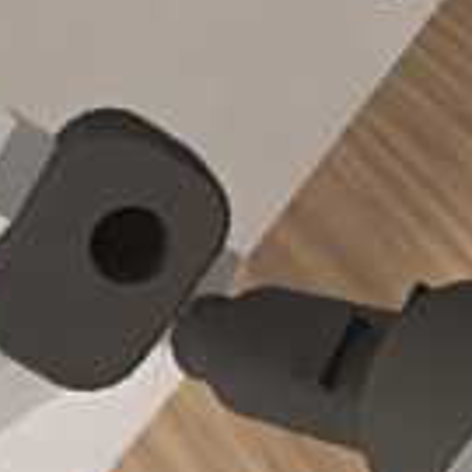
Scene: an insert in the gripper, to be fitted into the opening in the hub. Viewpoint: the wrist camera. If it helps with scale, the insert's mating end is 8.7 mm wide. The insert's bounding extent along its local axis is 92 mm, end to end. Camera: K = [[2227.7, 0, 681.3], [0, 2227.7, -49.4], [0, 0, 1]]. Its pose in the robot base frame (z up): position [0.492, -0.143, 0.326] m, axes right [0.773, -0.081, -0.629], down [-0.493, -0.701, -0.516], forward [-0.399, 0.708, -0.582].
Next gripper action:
Tilt the insert's back end 21° to the left and 4° toward the bottom of the picture, pivoting on its tip. Shift the insert 3 mm to the left. Then push it straight in.

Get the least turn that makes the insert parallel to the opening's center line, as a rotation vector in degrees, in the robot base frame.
[-9, -12, -16]

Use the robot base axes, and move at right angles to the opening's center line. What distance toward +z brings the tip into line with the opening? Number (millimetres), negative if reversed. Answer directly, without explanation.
+2

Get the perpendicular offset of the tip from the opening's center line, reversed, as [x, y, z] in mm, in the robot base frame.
[-1.6, -0.4, 2.3]

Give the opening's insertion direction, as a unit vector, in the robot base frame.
[-0.59, 0.76, -0.28]
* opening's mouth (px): [130, 245]
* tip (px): [207, 336]
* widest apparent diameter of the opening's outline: 83 px
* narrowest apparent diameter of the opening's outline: 77 px
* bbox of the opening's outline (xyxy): [89, 206, 171, 284]
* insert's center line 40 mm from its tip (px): [439, 397]
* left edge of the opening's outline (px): [89, 248]
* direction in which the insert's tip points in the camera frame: [-0.66, 0.00, 0.75]

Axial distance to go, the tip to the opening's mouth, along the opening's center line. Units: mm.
Can't tell exactly when looking along the axis: about 37 to 65 mm. A look from the side would help.
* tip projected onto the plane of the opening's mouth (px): [155, 244]
